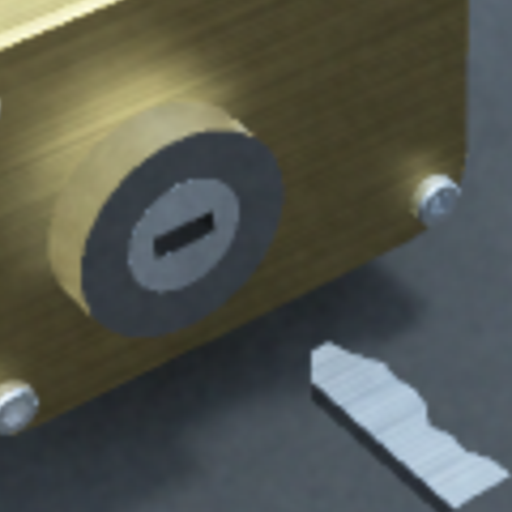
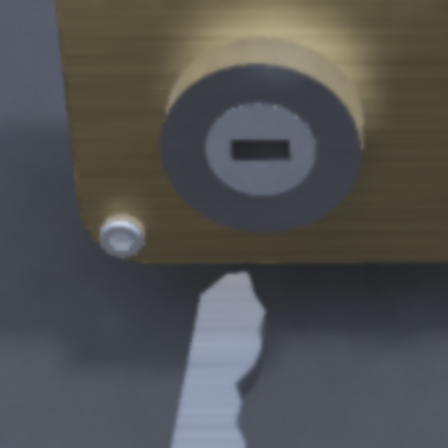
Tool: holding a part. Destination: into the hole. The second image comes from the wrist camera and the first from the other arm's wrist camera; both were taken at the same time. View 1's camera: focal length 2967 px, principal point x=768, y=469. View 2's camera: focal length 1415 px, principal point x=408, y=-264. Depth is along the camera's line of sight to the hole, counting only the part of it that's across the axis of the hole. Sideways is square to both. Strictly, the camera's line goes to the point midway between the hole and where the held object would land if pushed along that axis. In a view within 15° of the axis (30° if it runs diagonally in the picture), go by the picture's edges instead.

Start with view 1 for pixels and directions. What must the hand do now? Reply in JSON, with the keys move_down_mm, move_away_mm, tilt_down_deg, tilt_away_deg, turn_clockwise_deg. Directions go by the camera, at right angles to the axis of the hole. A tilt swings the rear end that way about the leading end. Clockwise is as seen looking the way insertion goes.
{"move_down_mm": 0.0, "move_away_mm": -0.1, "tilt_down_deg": 0, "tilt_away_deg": 0, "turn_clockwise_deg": 0}
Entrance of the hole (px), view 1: x=184, y=235
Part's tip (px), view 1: x=320, y=357
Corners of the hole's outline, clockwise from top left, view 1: x=153, y=238, x=213, y=209, x=214, y=232, x=155, y=260
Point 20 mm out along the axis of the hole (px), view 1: x=310, y=347
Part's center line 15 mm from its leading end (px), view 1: x=422, y=447
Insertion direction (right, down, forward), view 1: [-0.68, -0.56, 0.48]
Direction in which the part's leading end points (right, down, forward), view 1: [-0.68, -0.55, 0.48]
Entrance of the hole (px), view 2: x=260, y=149
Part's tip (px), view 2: x=238, y=283
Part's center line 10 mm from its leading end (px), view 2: x=226, y=359
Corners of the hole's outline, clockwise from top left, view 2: x=230, y=139, x=289, y=139, x=290, y=159, x=231, y=160
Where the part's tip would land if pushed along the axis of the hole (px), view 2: x=260, y=150
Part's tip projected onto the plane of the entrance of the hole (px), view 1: x=184, y=235
